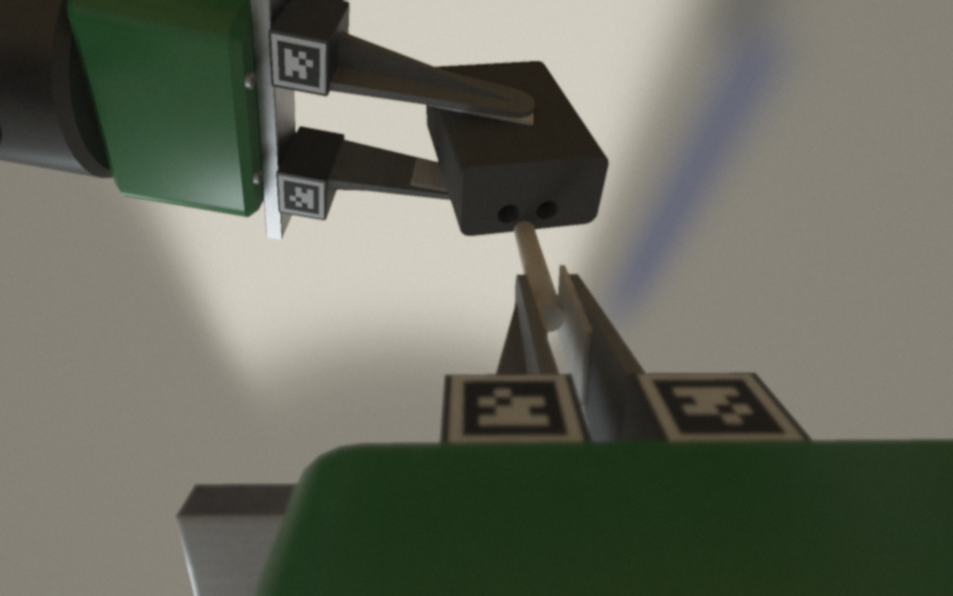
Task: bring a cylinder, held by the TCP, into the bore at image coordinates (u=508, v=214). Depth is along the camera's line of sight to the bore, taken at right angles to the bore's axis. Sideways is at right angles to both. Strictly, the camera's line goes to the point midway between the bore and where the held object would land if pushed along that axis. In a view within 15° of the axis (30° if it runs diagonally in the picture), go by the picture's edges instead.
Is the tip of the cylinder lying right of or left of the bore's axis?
Right

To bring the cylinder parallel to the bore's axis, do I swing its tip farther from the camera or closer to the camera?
Closer

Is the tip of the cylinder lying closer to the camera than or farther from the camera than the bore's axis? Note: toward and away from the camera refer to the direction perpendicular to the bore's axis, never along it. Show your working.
Tip at [524, 231], bore at [508, 214]
Gap along the axis ≈ 2.0 mm
Pushed straight in, it lands at [522, 227]
Its miss has a component of 17.9 px farther from the camera
Scale that way ≈ 2.39 px/mm
Offset = 17.9 / 2.39 = 7.5 mm
=> Farther

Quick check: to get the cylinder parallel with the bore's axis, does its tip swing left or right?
Left
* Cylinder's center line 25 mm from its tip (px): [531, 257]
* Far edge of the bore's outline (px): [511, 222]
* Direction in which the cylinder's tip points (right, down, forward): [-0.01, -0.39, 0.92]
